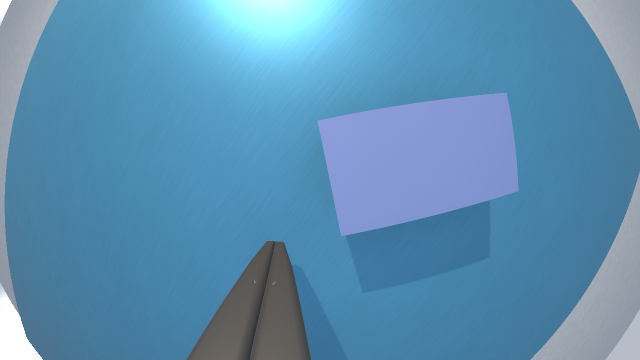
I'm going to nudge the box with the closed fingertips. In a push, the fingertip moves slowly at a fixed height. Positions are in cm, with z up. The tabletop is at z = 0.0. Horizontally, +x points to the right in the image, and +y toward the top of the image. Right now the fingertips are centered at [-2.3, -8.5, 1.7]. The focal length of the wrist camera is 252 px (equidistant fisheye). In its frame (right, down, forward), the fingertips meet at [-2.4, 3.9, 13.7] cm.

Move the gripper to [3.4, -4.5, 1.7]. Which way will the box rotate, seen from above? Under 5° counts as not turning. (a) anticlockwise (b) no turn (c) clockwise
b

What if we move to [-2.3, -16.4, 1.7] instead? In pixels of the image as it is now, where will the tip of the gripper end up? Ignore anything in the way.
[285, 347]

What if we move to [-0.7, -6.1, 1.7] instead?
[304, 208]
